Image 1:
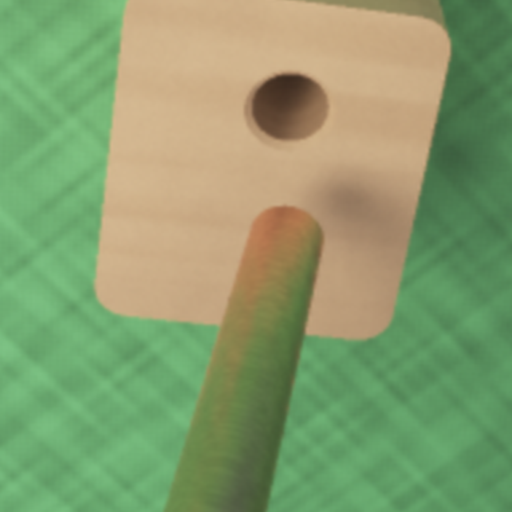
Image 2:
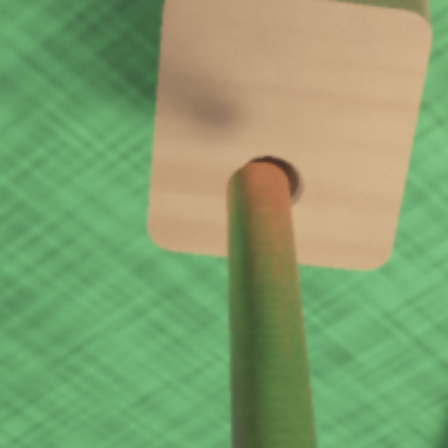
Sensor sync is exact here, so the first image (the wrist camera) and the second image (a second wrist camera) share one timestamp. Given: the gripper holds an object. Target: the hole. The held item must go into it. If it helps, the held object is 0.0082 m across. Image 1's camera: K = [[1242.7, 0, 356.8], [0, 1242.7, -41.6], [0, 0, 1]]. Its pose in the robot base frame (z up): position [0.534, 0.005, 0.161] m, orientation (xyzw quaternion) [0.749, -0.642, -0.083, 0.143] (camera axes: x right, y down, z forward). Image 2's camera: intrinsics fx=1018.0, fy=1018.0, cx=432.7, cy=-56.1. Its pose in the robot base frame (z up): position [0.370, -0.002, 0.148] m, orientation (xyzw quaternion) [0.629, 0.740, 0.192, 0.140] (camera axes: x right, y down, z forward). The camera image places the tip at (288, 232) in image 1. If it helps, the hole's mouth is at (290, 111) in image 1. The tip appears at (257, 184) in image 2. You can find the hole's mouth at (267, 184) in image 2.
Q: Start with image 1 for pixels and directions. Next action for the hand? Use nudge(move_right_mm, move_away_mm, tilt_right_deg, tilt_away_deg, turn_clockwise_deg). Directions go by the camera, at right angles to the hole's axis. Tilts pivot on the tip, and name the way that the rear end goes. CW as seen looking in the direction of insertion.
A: nudge(0.1, -8.6, 9, -1, 0)
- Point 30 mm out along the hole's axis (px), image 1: (289, 272)
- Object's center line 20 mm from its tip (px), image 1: (255, 358)
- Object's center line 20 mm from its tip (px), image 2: (264, 287)
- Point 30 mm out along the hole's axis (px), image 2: (241, 338)
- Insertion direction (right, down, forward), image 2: [-0.05, -0.40, 0.92]
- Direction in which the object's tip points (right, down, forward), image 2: [-0.19, -0.38, 0.90]
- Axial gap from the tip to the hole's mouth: 11 mm
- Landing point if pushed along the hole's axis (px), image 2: (266, 135)
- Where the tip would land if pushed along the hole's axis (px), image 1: (288, 175)

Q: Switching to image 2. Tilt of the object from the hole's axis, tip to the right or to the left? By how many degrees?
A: 8 degrees left

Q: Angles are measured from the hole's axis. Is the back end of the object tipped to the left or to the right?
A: right

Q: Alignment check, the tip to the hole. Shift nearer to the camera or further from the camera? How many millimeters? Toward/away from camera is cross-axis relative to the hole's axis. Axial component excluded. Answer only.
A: 9 mm further

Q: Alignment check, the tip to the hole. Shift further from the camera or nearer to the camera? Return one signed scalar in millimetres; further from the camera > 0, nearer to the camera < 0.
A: 9
